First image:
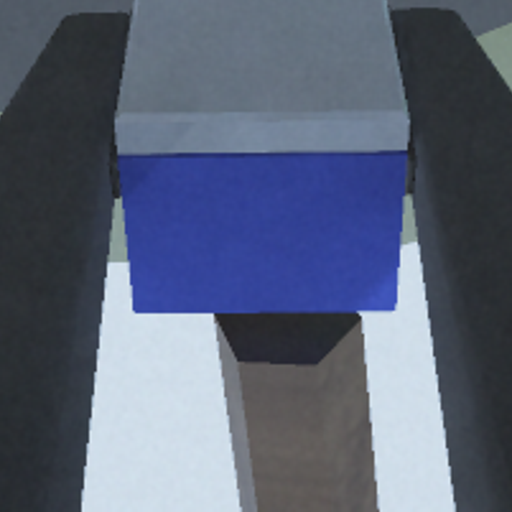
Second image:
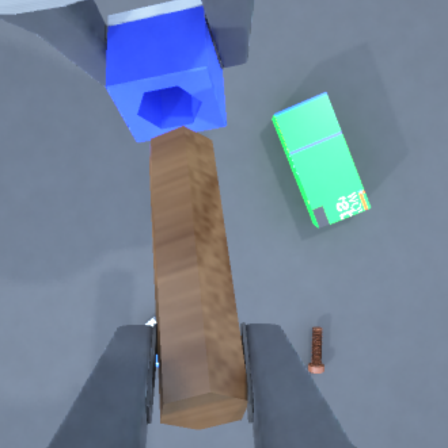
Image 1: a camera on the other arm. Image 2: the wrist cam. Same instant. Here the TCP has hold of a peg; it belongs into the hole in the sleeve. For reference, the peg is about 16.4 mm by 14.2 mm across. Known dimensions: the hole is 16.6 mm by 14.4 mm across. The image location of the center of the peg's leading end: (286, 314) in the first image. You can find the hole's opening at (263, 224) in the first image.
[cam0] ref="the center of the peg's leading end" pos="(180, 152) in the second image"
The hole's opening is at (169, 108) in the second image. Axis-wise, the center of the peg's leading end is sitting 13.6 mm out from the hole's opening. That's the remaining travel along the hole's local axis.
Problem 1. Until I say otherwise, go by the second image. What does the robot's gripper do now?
Tilt the peg's rear end 2 deg left and 11 deg to the far side, pivoting on its leading end. Twist it 9 deg clockwise, as seen from its rear end. Move the peg 2.3 mm left and 0.6 mm to the far side. Then push it straight in.
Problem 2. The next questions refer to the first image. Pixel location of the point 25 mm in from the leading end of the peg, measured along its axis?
(306, 493)
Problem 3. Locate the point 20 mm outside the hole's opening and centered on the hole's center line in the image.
(265, 354)
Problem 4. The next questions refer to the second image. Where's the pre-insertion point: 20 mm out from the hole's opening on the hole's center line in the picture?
(171, 177)
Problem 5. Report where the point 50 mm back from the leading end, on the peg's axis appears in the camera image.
(197, 342)
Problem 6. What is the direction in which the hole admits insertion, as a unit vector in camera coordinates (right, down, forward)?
[-0.05, -0.90, 0.43]
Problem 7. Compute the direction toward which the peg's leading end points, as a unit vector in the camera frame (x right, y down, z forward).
[-0.09, -0.79, 0.60]
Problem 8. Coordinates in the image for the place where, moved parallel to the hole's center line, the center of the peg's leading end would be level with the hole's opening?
(178, 106)
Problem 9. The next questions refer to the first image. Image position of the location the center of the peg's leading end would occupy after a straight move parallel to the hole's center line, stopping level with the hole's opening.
(286, 223)
